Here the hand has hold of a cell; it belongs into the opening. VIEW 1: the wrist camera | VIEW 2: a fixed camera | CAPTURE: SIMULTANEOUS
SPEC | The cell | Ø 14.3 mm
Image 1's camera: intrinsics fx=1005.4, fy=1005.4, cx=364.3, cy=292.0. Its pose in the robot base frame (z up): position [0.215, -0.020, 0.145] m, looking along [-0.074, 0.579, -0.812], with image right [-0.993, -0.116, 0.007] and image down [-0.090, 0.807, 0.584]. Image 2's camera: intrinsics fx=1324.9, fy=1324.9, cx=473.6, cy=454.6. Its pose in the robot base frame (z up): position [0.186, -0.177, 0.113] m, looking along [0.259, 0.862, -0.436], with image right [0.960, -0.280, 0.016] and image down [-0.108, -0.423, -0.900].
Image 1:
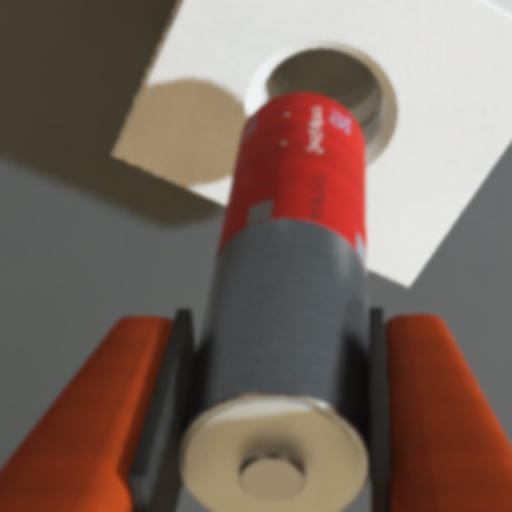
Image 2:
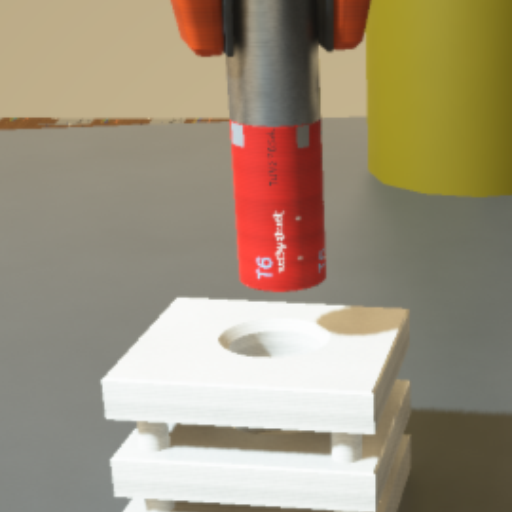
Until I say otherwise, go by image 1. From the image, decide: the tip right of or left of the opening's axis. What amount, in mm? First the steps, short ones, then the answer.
Tip at (302, 149), opening at (322, 112)
Gap along the axis ≈ 10.2 mm
Pushed straight in, it lands at (306, 109)
Its miss has a component of 16.1 px left
Scale that way ≈ 8.2 px/mm
Offset = 16.1 / 8.2 = 2.0 mm
Final answer: left, 2.0 mm
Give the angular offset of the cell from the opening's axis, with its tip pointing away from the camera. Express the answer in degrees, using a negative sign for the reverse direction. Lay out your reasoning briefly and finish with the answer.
If it were straight, the cell would be seen about 28° from end-on
It's seen about 28° from end-on
Its rear end leans 28 - 28 = 0°
Final answer: 0
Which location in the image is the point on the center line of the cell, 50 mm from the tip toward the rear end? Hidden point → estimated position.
(273, 467)
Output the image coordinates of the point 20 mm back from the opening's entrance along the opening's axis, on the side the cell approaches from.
(316, 195)
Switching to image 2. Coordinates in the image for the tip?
(283, 279)
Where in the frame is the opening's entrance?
(274, 337)
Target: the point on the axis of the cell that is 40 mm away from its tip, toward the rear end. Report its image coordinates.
(271, 29)
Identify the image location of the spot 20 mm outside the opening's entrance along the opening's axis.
(268, 222)
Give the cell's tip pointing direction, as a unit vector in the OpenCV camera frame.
[-0.02, 0.90, 0.44]
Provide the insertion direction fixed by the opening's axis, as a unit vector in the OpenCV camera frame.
[-0.02, 0.90, 0.44]
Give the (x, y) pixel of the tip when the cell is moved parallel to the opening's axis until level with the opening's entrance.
(286, 336)
